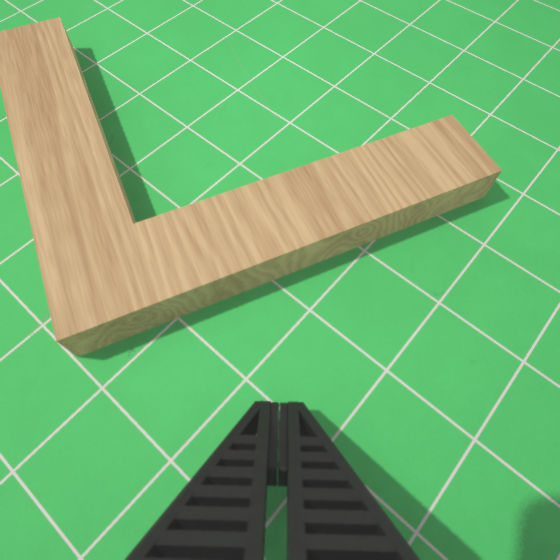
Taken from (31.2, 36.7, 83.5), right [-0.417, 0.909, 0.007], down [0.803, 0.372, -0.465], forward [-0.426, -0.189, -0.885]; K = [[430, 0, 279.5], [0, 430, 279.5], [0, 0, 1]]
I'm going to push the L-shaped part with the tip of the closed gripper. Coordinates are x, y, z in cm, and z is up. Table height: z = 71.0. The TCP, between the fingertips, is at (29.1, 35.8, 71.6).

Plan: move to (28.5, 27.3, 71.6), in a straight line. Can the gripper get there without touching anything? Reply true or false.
false
